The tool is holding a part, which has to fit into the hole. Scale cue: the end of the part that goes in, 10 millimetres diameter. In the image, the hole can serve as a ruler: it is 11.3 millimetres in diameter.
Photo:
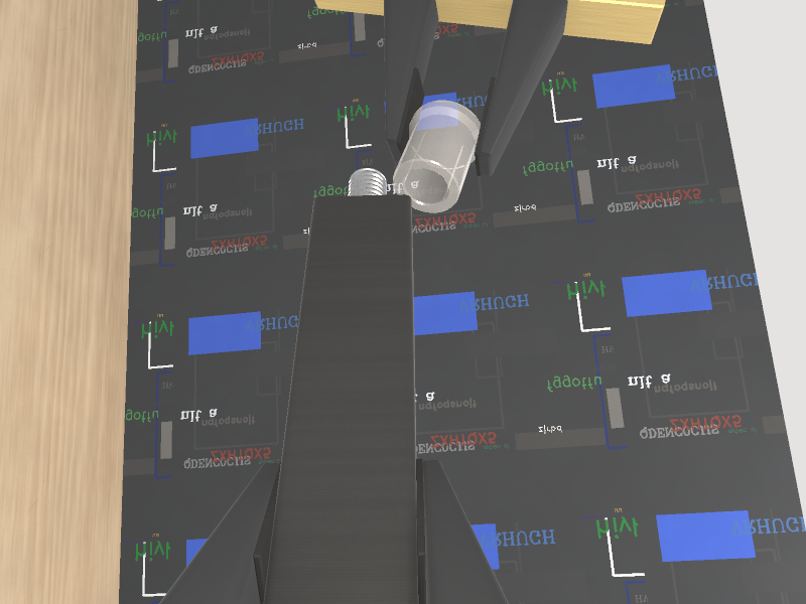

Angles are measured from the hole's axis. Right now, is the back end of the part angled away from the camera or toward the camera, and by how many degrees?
Toward the camera, 6 degrees
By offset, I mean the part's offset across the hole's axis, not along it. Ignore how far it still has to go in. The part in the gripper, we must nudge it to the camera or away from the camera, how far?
To the camera, 5.1 mm.
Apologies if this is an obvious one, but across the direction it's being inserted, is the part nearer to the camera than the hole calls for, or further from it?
further
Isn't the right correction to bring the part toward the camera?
Yes
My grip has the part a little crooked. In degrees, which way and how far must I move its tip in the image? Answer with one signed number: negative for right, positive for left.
-15°
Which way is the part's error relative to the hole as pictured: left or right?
Left
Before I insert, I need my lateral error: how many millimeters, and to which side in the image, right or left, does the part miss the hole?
14.0 mm, left
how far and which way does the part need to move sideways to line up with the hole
14.0 mm right
